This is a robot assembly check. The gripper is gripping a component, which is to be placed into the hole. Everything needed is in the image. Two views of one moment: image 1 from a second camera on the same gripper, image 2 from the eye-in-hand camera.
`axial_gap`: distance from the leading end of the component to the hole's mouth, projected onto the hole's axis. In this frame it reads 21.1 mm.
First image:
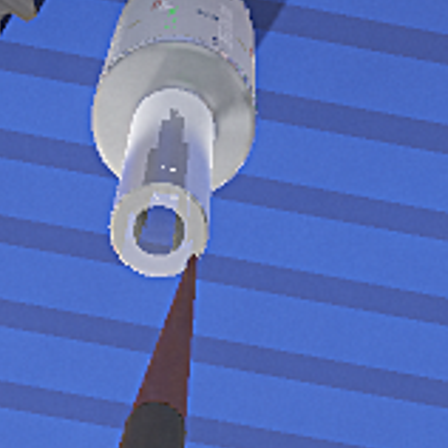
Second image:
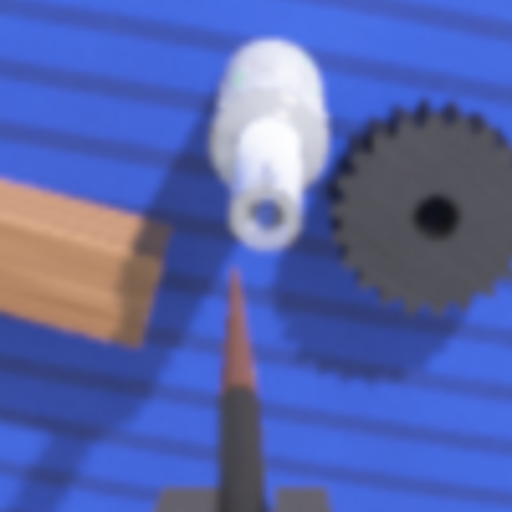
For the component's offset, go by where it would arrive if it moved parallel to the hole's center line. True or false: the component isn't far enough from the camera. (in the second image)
False
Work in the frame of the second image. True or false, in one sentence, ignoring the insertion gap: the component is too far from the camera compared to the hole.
True, it is too far from the camera.
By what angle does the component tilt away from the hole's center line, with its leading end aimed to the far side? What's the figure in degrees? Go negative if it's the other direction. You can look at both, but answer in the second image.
-0.7
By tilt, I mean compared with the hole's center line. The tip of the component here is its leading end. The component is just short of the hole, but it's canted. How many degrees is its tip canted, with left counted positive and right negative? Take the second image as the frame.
+2.6°
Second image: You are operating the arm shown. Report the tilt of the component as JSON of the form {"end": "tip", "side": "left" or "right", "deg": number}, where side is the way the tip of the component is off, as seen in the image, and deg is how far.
{"end": "tip", "side": "left", "deg": 2.6}
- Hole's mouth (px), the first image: (159, 230)
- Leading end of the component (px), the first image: (193, 258)
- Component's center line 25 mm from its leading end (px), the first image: (177, 328)
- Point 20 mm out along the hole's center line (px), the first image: (152, 280)
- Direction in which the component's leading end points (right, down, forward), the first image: [0.06, -0.26, 0.96]
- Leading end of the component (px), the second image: (234, 270)
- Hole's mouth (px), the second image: (265, 217)
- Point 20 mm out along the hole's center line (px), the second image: (264, 250)
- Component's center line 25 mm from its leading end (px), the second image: (236, 325)
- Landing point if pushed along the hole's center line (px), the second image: (238, 234)
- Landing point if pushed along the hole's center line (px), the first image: (197, 207)
